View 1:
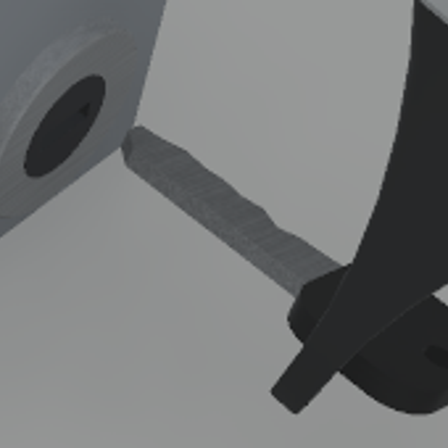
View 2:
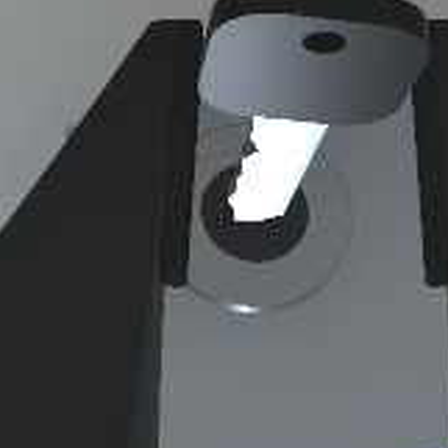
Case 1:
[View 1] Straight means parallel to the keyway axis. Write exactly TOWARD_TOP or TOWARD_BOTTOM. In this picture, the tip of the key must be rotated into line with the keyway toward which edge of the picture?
TOWARD_BOTTOM

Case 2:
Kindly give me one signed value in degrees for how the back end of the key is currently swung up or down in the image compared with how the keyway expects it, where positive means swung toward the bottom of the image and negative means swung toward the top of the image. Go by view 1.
+1.8°

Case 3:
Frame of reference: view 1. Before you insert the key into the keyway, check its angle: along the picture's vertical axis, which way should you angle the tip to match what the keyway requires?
Down

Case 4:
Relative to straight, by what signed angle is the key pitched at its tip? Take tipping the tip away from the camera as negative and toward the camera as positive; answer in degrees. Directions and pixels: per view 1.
-1.8°

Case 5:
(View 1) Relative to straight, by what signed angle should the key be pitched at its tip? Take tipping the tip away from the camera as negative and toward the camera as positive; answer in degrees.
+1.8°

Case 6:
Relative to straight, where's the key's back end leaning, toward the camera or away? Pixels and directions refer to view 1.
It's leaning toward the camera.

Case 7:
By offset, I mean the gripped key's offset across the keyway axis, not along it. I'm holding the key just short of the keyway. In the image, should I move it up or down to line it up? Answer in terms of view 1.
down

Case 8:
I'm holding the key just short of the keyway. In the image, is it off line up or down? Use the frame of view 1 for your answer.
up

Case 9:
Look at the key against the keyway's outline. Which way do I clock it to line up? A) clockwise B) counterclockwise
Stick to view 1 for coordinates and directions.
B

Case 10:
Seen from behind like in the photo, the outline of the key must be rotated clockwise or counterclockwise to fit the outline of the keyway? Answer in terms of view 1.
counterclockwise
